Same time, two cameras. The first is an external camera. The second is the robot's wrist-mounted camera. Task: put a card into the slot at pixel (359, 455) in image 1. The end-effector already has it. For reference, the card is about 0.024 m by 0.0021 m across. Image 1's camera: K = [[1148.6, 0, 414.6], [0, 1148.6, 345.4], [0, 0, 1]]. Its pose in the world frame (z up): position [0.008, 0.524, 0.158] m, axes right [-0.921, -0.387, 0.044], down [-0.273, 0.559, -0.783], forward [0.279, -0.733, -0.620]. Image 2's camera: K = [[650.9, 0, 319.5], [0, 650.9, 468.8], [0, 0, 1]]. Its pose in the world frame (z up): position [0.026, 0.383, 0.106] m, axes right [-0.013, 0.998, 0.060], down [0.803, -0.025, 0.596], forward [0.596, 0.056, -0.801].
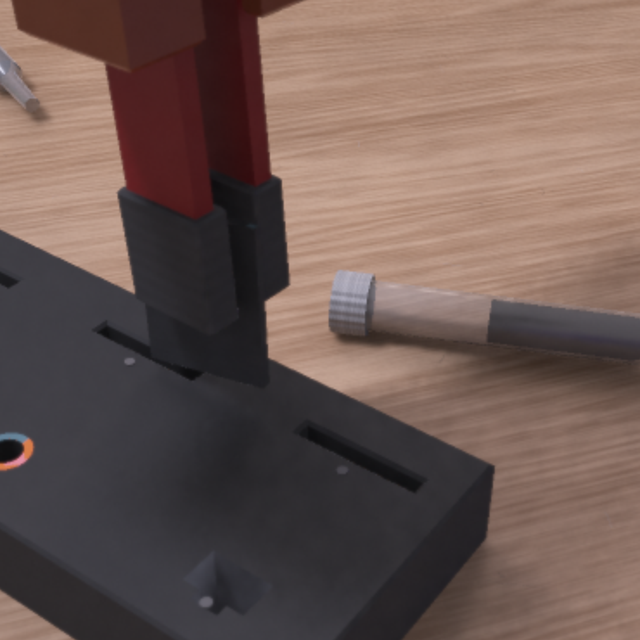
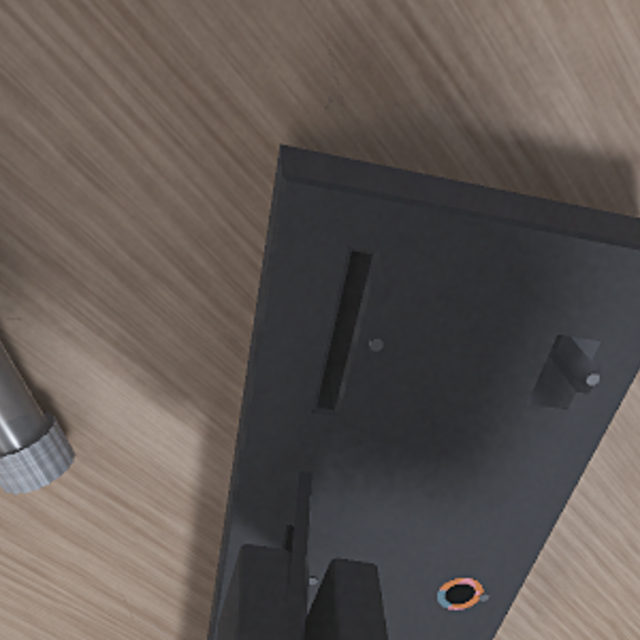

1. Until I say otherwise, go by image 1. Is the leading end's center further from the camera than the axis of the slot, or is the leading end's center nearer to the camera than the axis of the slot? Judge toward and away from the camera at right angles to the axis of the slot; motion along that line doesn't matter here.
Further
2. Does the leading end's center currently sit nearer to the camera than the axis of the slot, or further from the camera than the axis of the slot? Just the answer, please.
Further
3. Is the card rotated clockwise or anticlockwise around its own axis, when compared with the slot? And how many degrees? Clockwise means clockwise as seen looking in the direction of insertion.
Anticlockwise, 10 deg
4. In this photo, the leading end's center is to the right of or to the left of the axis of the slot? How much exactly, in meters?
Left, 0.0260 m
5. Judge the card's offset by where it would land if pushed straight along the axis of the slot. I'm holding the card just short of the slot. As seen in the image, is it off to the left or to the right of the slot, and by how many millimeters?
To the left, 26.0 mm
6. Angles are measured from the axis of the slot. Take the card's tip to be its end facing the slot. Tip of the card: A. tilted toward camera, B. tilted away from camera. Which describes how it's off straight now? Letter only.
A
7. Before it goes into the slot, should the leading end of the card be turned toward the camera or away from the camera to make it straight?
away
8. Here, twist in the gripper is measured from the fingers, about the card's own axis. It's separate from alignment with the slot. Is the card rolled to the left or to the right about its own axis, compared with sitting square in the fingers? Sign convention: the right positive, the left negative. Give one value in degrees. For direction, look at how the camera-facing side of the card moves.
14
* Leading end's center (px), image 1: (209,370)
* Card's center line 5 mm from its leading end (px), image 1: (207,347)
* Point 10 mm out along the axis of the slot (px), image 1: (360,412)
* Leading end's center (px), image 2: (305,524)
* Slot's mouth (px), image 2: (342,338)
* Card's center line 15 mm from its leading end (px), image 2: (299,594)
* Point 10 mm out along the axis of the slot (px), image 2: (349,371)
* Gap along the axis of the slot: 0.0029 m
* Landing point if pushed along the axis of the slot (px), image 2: (304,513)
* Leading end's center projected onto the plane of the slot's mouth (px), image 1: (210,383)
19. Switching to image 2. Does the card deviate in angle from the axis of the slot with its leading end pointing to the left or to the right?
Right
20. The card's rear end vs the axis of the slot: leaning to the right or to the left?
Left
